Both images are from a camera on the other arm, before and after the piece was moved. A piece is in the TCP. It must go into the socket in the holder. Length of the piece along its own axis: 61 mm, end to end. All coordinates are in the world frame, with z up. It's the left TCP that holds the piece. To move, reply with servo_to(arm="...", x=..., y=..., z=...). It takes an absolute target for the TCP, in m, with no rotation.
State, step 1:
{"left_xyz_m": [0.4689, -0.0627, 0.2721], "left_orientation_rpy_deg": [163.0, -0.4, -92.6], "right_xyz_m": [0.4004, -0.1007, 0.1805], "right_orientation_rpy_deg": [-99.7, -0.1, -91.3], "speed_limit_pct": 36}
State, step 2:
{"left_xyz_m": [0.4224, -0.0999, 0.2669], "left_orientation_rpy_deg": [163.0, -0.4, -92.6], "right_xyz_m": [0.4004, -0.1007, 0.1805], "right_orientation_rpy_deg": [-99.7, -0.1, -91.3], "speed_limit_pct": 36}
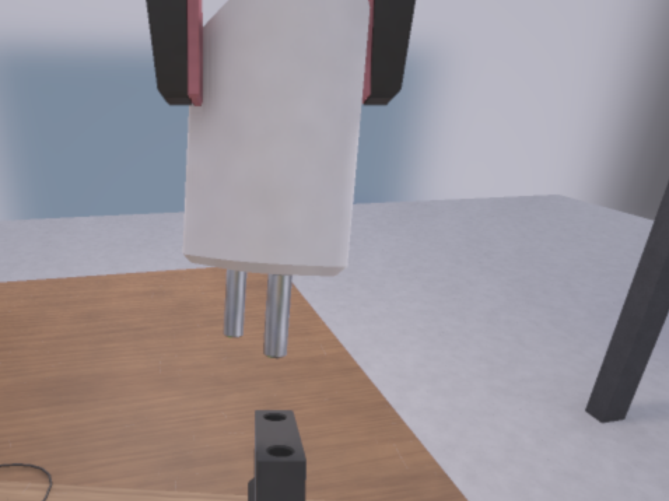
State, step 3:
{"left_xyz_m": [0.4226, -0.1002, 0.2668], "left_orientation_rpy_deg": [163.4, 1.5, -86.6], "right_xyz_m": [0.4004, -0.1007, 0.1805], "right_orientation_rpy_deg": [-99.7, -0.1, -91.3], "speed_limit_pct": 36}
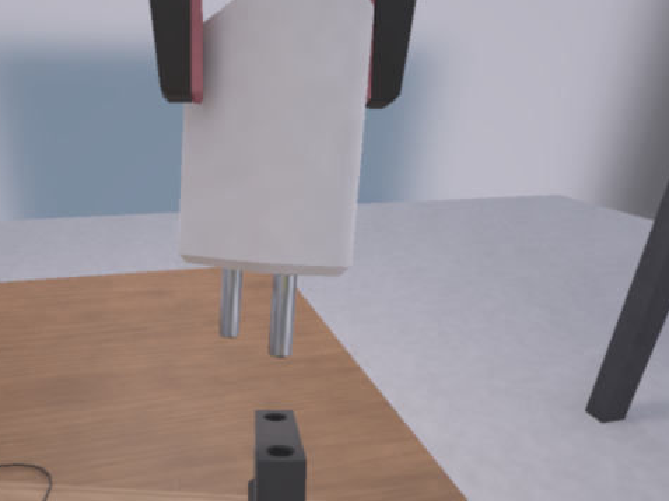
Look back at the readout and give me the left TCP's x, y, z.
[0.4226, -0.1002, 0.2668]

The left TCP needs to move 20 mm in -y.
servo_to(arm="left", x=0.4226, y=-0.1202, z=0.2668)
